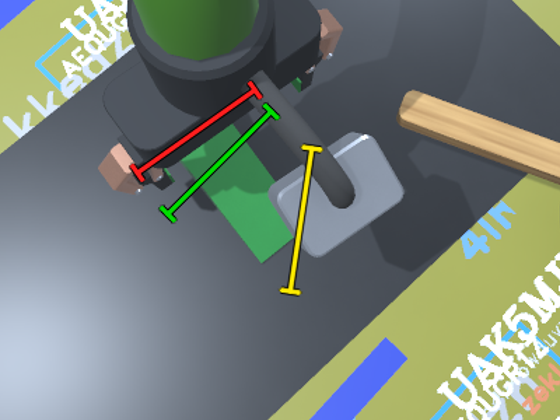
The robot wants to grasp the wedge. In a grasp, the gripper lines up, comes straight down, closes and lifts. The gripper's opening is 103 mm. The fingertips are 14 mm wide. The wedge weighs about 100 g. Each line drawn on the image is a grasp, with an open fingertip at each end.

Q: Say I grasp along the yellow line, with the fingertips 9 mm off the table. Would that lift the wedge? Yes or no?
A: No
